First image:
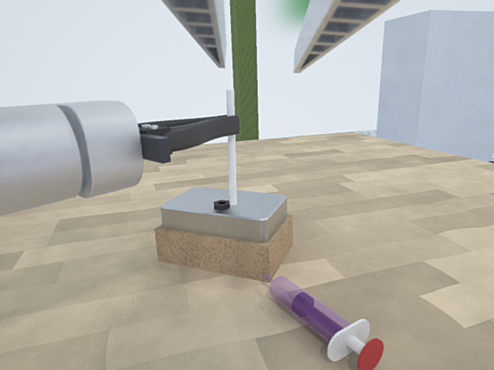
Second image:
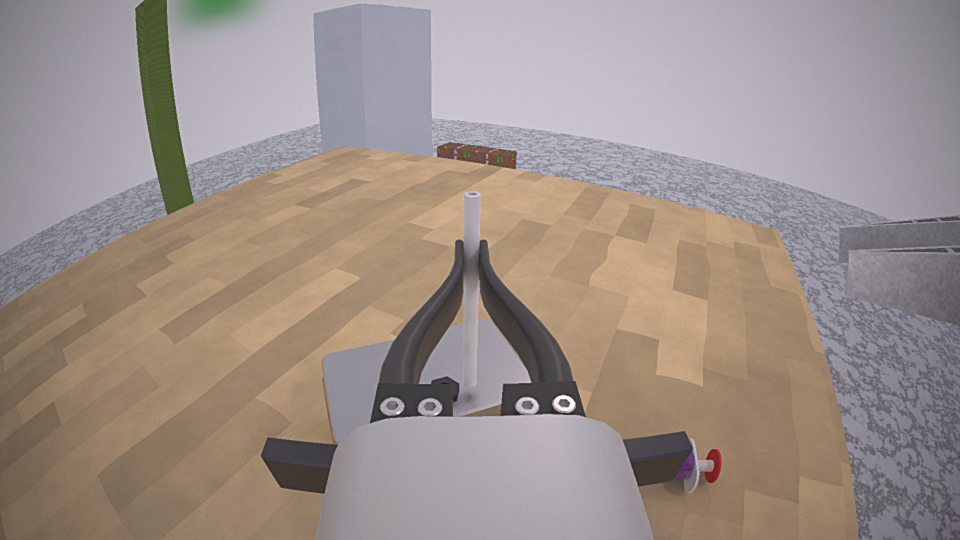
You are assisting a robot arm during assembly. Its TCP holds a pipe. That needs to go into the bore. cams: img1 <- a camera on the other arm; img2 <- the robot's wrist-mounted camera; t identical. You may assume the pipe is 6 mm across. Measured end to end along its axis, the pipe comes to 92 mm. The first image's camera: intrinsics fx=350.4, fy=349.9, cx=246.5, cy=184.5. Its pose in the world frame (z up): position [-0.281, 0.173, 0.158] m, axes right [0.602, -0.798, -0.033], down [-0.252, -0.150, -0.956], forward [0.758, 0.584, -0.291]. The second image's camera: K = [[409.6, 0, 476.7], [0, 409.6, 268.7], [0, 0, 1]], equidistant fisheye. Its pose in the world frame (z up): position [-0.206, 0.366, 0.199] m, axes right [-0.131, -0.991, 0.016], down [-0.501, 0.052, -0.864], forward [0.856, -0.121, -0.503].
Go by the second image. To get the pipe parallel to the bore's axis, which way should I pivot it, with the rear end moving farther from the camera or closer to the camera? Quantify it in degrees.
1 degree closer

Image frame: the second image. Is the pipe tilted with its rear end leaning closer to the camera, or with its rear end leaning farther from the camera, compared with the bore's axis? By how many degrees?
1 degree farther

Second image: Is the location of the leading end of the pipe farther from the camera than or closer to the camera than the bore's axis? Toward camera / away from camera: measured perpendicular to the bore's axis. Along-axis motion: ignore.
farther

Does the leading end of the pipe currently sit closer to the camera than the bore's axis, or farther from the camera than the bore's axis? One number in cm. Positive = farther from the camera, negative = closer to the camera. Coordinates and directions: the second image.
0.16

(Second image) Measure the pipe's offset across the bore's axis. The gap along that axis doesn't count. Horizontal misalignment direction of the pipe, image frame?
right

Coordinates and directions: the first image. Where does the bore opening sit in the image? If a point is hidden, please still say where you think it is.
(221, 202)

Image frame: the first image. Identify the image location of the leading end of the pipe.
(233, 203)

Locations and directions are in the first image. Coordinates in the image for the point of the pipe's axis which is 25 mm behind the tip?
(232, 174)

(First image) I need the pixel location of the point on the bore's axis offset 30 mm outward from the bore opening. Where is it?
(219, 168)

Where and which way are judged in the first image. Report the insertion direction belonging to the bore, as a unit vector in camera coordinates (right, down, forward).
[0.03, 0.96, 0.29]

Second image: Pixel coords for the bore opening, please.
(444, 387)

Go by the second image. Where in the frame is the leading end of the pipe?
(470, 382)

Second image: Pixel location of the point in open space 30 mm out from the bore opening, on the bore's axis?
(441, 339)

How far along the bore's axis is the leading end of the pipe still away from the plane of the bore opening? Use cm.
0.12 cm

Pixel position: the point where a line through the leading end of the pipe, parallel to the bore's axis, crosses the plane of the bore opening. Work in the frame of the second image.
(470, 384)

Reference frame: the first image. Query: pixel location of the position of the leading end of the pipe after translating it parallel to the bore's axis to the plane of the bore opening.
(233, 205)
